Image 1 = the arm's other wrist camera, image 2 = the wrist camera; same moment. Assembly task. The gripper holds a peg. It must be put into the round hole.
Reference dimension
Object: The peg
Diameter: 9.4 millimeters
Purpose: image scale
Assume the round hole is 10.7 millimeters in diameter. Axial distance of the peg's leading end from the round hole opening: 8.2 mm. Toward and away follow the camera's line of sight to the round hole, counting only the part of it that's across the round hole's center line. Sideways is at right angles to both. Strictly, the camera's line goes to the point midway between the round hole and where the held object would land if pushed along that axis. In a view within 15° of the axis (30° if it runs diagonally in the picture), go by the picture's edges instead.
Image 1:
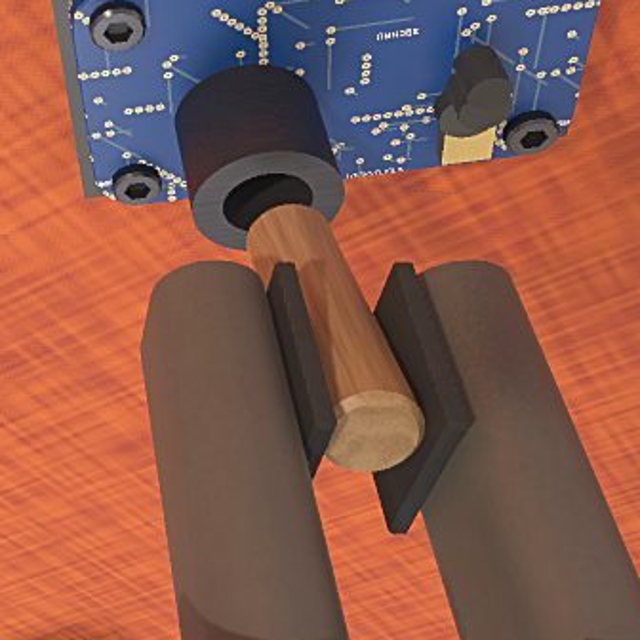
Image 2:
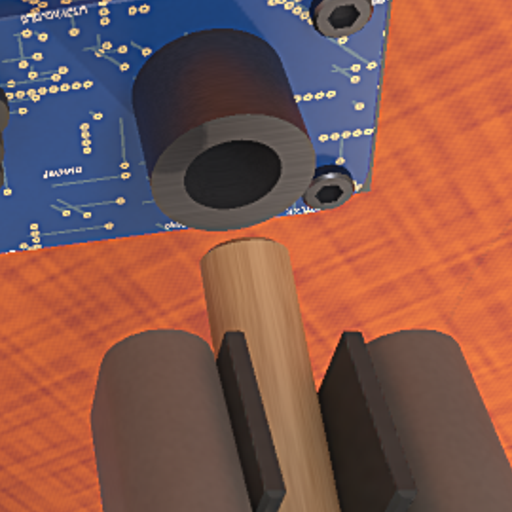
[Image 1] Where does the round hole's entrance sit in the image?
[267, 203]
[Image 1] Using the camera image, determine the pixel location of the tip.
[286, 236]
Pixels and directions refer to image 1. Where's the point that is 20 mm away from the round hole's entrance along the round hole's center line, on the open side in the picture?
[303, 343]
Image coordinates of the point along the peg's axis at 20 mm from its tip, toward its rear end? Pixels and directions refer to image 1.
[334, 347]
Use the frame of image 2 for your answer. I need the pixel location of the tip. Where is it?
[242, 252]
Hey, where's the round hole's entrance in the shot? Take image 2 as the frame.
[232, 175]
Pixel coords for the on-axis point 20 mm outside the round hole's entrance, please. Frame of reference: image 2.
[274, 316]
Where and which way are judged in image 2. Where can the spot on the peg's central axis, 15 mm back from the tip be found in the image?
[266, 385]
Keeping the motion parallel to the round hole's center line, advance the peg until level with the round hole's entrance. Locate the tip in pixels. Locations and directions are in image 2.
[227, 198]
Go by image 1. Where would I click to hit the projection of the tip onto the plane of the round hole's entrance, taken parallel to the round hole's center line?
[272, 182]
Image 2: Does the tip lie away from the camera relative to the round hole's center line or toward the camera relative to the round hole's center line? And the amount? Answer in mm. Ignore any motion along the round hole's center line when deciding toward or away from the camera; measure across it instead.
3.4 mm away
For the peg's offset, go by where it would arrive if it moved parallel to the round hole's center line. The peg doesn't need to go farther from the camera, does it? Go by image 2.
No, it doesn't.
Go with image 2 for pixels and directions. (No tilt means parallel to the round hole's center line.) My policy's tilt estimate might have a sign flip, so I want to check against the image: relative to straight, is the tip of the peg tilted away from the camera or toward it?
The tip is tilted toward the camera.
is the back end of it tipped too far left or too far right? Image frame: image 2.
left
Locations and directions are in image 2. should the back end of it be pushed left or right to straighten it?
right
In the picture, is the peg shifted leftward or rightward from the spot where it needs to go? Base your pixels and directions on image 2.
It's shifted leftward.
